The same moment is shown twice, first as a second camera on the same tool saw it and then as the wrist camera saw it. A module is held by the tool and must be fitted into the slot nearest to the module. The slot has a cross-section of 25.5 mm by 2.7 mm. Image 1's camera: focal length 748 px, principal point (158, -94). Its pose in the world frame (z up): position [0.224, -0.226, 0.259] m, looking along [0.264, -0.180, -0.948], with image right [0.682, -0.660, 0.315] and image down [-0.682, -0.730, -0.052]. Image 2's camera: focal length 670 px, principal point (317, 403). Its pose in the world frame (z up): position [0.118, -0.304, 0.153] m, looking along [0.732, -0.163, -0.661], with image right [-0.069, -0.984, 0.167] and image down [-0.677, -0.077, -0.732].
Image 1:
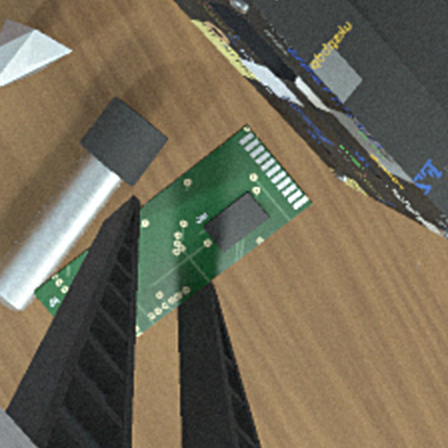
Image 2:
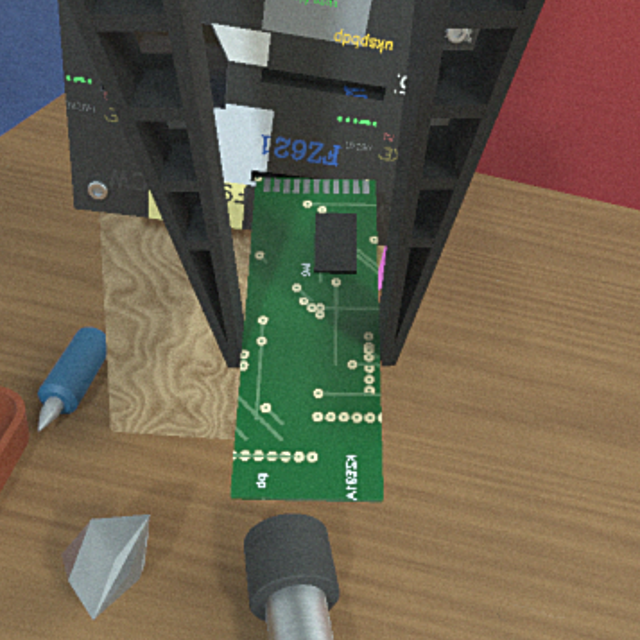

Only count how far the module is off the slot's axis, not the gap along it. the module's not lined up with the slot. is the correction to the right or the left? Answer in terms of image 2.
to the left
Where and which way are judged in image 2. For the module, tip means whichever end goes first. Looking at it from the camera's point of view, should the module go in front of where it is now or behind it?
behind
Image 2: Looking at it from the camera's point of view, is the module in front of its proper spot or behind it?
front
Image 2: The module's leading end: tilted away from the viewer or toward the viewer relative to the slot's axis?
Toward
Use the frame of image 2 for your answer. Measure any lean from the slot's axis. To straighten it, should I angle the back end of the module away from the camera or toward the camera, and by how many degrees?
Toward the camera, 20.0 degrees
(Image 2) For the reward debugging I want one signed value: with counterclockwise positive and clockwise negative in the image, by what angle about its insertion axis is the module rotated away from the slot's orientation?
9.7°
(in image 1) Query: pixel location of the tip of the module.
(279, 163)
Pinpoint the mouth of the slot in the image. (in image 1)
(298, 120)
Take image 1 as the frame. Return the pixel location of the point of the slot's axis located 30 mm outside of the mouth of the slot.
(220, 214)
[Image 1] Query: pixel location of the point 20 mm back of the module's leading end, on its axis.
(215, 213)
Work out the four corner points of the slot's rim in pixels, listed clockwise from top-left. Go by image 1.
(264, 84), (269, 86), (333, 155), (327, 153)
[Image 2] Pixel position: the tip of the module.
(315, 181)
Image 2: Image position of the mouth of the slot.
(307, 183)
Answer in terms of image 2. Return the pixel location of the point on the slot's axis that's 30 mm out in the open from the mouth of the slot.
(317, 251)
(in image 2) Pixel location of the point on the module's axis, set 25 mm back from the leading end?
(312, 280)
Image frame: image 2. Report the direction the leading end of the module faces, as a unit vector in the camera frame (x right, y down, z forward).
[0.02, -0.89, 0.45]
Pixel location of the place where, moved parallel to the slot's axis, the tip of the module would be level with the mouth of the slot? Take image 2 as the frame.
(312, 157)
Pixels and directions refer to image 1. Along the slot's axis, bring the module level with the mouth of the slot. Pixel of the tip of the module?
(310, 125)
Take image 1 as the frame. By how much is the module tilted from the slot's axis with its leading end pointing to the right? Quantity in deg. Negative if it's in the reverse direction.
11.7
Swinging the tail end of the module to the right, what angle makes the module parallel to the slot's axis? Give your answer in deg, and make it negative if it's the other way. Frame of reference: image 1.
11.7
